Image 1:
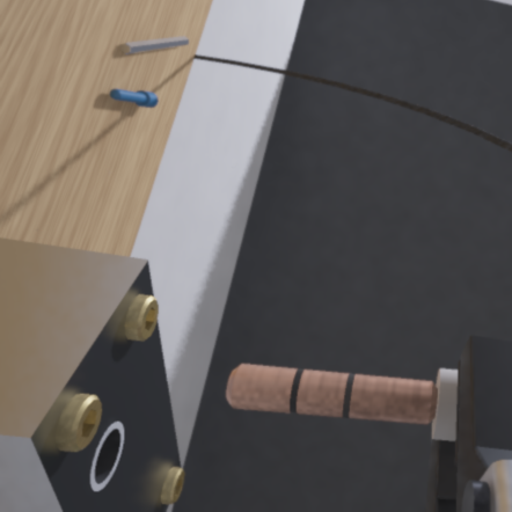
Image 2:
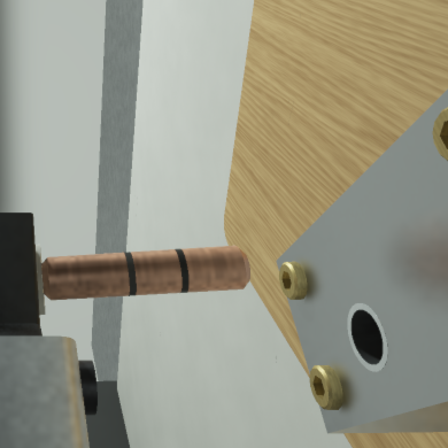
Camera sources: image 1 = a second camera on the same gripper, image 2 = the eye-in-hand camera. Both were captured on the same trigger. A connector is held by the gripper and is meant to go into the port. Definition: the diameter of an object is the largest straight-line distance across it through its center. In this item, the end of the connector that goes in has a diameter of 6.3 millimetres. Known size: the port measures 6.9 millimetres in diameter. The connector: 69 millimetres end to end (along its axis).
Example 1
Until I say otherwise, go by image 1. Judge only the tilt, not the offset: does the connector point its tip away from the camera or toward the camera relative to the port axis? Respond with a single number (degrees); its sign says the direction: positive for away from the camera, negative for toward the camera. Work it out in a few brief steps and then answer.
If it were straight, the connector would be seen about 79° from end-on
It's seen about 75° from end-on
Its back end leans 79 - 75 = 4° toward the camera, so its tip points away from the camera
Answer: +4
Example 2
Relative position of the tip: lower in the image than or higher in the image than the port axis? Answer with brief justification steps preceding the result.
Tip at (231, 385), port at (107, 455)
Gap along the axis ≈ 12.3 mm
Pushed straight in, it lands at (141, 374)
Its miss has a component of 85.3 px up in the image
Scale that way ≈ 7.92 px/mm
Offset = 85.3 / 7.92 = 10.8 mm
Answer: Higher
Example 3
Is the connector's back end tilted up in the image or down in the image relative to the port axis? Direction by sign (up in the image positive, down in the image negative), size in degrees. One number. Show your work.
Tip at (231, 385)
30 mm back along its center line: (436, 403)
If it were straight, that would be at (434, 408)
The difference has a component of 4.7 px up in the image
At about 6.77 px/mm, that's 4.7 / 6.77 = 0.7 mm
Its back end leans asin(0.7 / 30) = 1° that way, so its tip points down in the image
Answer: +1
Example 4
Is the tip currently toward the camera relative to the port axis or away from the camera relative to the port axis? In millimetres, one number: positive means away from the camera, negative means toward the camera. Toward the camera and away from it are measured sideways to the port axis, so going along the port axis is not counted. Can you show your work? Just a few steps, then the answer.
Image 1: tip at (231, 385), port at (107, 455)
Image 2: tip at (244, 266), port at (366, 336)
Let g be the gap along the axis, d the offset away from image 1's camera, and s the offset downward in image 1
s ≈ -10.8 mm
In image 1 it looks 12.5 mm out along the axis: 0.95 g + 0.33 d + 0.02 s = 12.5
In image 2 it looks -9.9 mm across the axis (down is positive): -0.72 d + 0.7 s = -9.9
Solving: g = 12.3 mm, d = 3.3 mm
Answer: +3.3
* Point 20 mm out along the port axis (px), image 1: (266, 470)
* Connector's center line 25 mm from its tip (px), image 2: (75, 276)
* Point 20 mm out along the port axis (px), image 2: (214, 339)
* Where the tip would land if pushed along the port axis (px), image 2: (329, 265)
